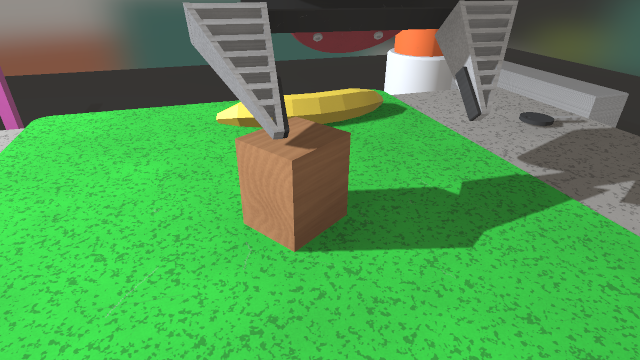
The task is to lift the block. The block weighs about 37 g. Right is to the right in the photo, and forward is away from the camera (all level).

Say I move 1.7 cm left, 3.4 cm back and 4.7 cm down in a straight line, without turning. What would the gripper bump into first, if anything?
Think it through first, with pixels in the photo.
Path of the gripper's tip: [386, 125] to [349, 260]
Height above the table: 5.0 cm to 0.3 cm
After 0.4 cm, a finger hits the block at [279, 147].
Answer: The block
